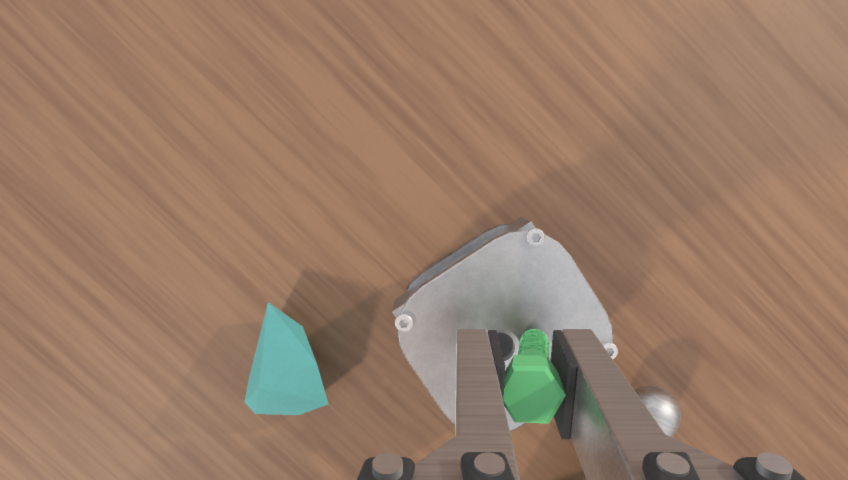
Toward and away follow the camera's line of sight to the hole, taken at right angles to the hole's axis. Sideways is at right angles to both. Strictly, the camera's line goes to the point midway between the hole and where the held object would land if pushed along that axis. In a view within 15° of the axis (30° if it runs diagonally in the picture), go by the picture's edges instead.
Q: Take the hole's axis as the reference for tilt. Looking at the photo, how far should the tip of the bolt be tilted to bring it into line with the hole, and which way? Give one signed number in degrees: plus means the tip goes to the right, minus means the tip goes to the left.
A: -11°
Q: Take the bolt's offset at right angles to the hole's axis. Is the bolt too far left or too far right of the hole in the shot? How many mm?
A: Right, 9 mm
